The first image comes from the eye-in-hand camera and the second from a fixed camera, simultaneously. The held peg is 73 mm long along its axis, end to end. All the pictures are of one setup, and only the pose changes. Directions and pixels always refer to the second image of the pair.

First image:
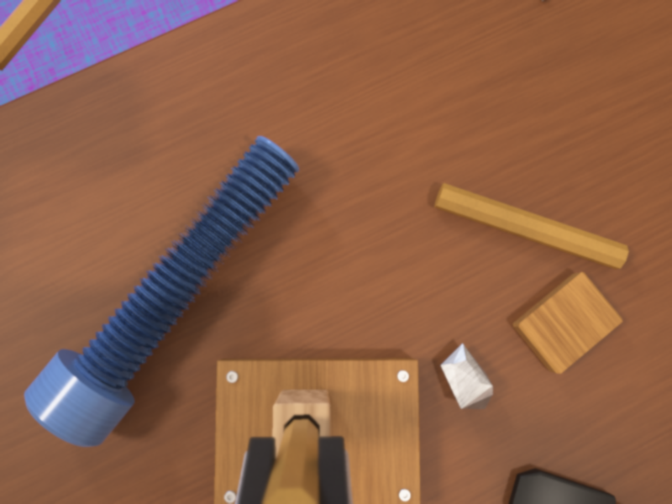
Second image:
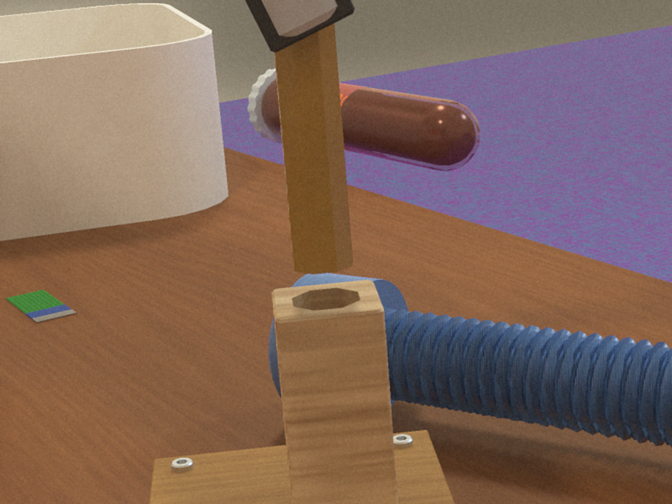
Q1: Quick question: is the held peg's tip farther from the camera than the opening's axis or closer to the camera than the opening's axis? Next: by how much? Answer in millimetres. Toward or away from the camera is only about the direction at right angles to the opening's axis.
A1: 0.0 mm
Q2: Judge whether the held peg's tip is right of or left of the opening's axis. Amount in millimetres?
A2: 0.0 mm
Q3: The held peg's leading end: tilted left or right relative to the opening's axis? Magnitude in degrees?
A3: 0°
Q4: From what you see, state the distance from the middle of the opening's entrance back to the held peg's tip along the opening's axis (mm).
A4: 5.6 mm

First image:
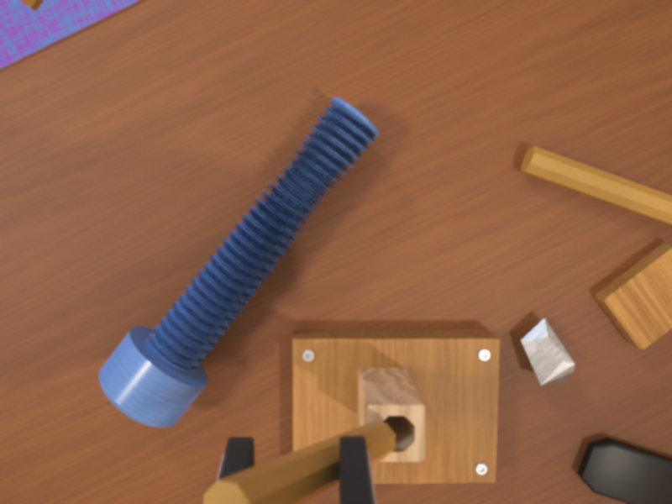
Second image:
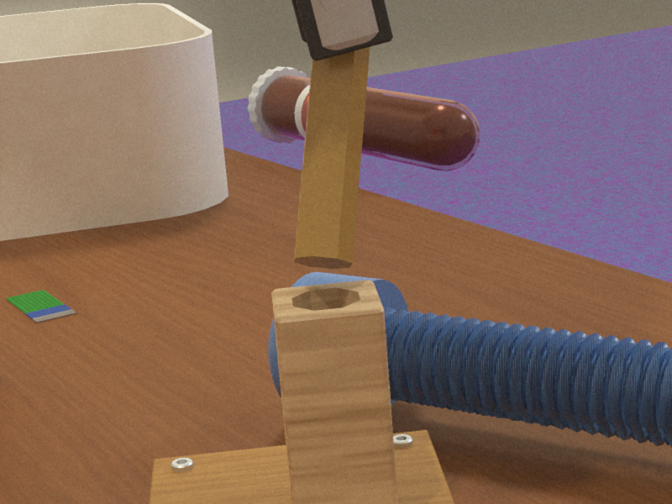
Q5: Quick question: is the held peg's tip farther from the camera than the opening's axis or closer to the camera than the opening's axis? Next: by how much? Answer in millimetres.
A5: Farther, 5.2 mm
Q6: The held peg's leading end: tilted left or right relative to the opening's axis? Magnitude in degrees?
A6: Left, 10°
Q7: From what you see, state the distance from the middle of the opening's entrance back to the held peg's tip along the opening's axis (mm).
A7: 4.4 mm

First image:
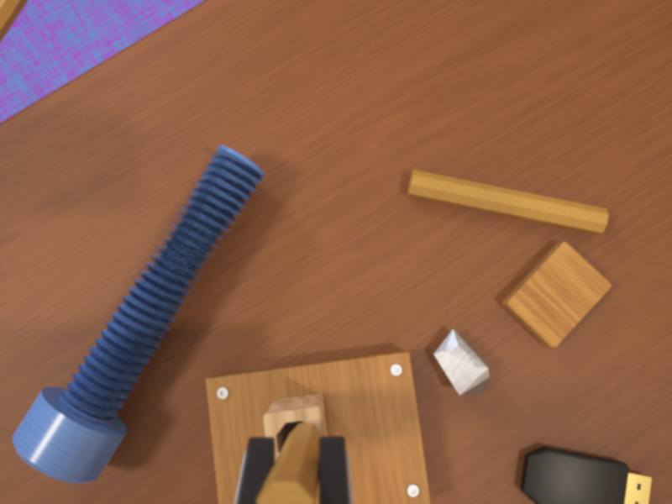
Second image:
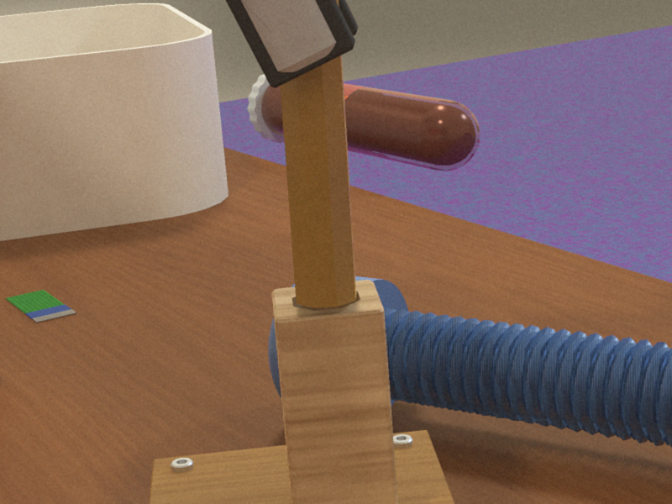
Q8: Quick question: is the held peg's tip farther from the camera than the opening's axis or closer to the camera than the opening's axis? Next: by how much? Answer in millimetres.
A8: Closer, 3.0 mm
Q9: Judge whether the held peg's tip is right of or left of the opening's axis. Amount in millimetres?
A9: Right, 0.1 mm
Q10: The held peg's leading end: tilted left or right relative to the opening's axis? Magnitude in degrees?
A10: Left, 1°
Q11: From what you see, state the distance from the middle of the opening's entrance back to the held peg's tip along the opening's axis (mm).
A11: 1.0 mm

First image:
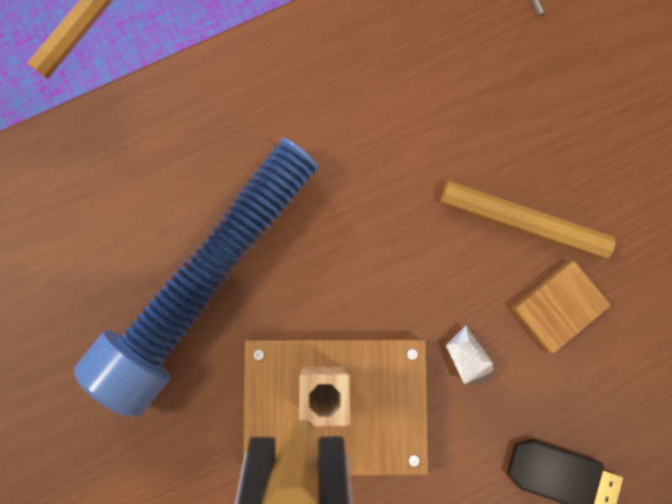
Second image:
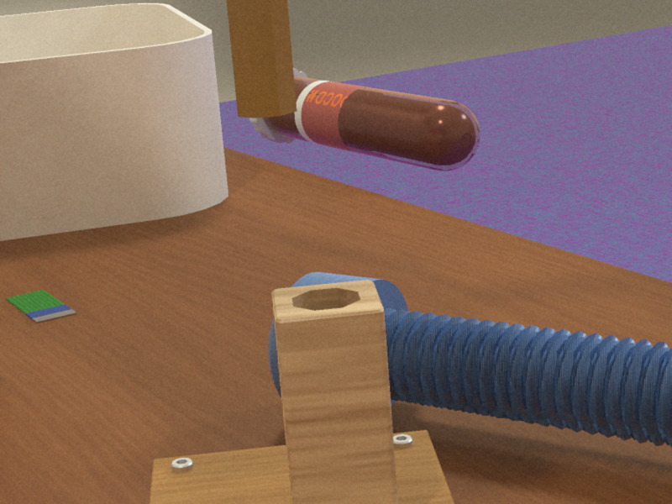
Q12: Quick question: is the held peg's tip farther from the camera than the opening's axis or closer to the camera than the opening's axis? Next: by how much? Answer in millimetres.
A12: Farther, 6.7 mm
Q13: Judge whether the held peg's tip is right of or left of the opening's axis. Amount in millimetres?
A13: Left, 6.6 mm
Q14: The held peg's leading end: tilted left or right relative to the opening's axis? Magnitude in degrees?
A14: 0°
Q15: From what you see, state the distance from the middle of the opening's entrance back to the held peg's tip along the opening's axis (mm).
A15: 29.2 mm
